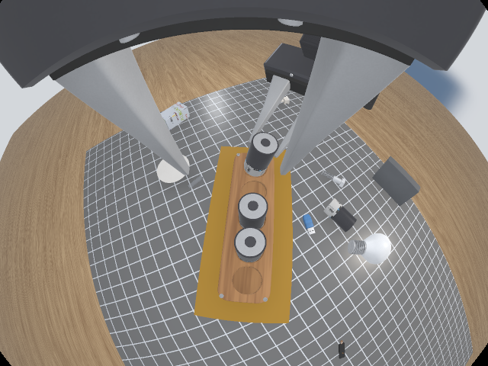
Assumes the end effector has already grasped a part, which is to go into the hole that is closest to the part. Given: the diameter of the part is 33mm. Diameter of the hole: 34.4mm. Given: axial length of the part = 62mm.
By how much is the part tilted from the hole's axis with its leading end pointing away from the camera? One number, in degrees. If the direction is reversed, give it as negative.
6
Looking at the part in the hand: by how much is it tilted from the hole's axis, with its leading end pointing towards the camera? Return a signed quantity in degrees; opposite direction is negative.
-6
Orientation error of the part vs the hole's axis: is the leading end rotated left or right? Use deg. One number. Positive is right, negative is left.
-10
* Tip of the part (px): (254, 166)
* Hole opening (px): (255, 167)
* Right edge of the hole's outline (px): (266, 168)
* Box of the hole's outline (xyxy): [243, 158, 266, 177]
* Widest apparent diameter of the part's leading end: 23 px
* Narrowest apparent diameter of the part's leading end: 19 px
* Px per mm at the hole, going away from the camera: 0.6
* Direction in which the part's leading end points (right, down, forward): [-0.14, 0.41, 0.90]
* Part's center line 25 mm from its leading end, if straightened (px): (255, 155)
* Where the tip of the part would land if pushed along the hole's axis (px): (254, 168)
